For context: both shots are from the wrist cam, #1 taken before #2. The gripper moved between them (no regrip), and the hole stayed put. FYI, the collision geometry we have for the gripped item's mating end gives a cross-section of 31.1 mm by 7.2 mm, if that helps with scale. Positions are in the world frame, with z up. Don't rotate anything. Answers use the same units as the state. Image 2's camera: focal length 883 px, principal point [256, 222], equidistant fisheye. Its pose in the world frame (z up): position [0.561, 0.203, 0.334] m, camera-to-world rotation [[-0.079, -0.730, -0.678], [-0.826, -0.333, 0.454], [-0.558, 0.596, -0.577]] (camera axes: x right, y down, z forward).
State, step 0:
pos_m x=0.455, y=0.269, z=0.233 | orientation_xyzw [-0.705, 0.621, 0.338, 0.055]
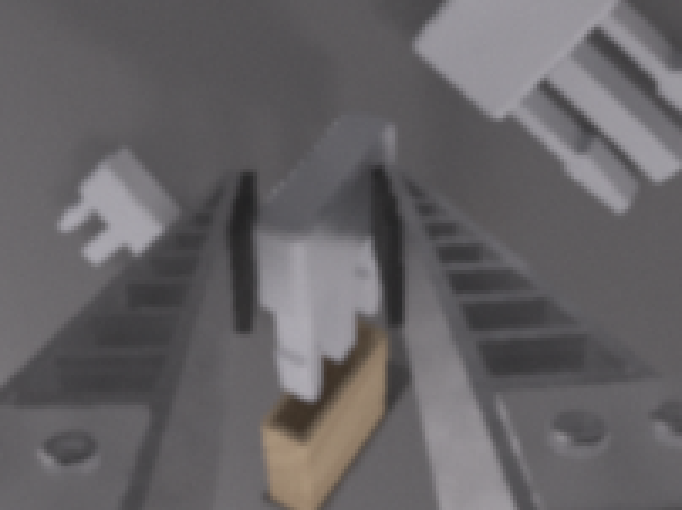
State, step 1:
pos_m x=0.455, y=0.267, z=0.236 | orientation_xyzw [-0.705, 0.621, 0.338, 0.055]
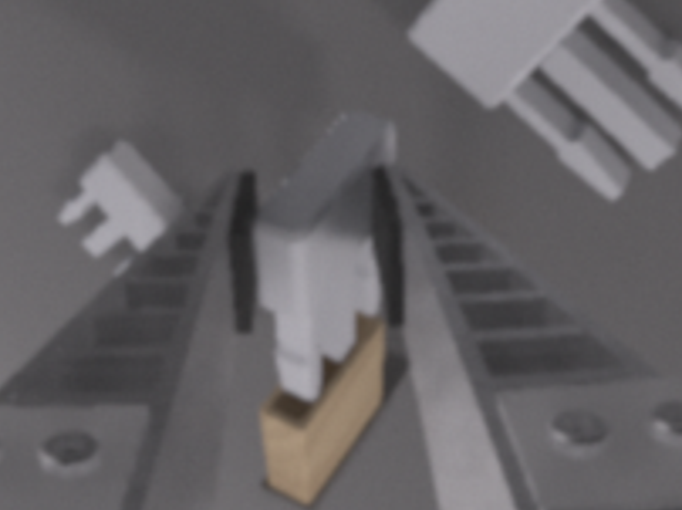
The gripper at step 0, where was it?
x=0.455, y=0.269, z=0.233

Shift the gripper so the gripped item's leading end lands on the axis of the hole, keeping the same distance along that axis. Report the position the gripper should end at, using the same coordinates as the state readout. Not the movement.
x=0.455, y=0.271, z=0.233

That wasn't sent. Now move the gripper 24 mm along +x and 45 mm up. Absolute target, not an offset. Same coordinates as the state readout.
x=0.479, y=0.267, z=0.281
